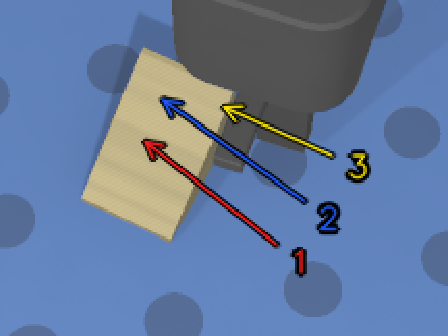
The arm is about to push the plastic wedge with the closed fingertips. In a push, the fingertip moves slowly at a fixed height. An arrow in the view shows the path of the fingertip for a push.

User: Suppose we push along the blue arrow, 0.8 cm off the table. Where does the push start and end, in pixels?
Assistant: From [304, 201] to [163, 100]

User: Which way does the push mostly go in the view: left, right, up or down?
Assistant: left

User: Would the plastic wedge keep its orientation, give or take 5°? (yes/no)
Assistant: no
